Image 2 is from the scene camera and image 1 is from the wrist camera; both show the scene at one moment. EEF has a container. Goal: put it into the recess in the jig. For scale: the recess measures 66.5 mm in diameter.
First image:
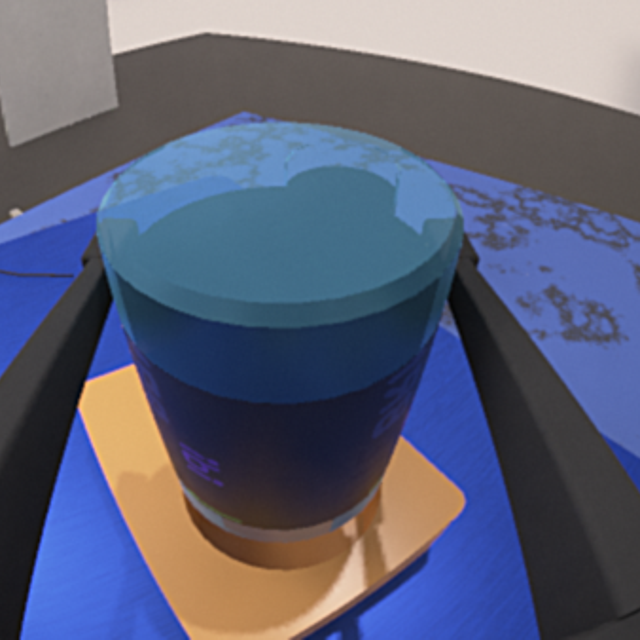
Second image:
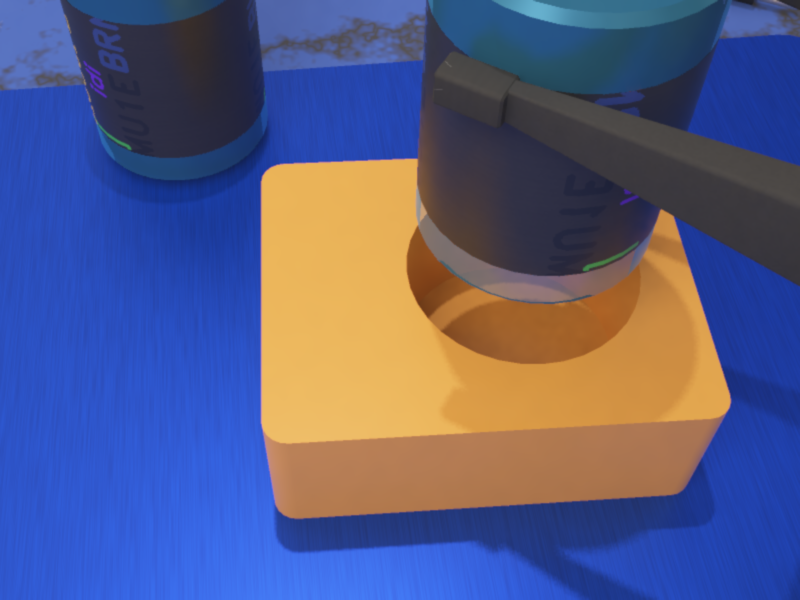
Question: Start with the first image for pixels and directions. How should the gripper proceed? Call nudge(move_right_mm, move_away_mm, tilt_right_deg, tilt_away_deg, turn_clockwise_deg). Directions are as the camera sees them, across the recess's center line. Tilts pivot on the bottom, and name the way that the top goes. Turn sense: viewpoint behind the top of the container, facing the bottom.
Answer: nudge(0.6, 0.0, 0, 0, 0)
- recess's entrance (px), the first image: (282, 478)
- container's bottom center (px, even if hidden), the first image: (280, 447)
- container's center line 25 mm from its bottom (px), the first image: (280, 401)
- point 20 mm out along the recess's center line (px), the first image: (282, 451)
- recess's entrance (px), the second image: (523, 265)
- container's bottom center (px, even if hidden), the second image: (532, 214)
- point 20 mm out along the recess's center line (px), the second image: (532, 219)
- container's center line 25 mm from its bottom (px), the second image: (545, 146)
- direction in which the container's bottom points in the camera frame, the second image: [-0.02, 0.60, 0.80]
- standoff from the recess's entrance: 22.8 mm
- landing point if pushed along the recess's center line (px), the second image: (522, 267)
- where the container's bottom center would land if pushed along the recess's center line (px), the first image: (280, 478)
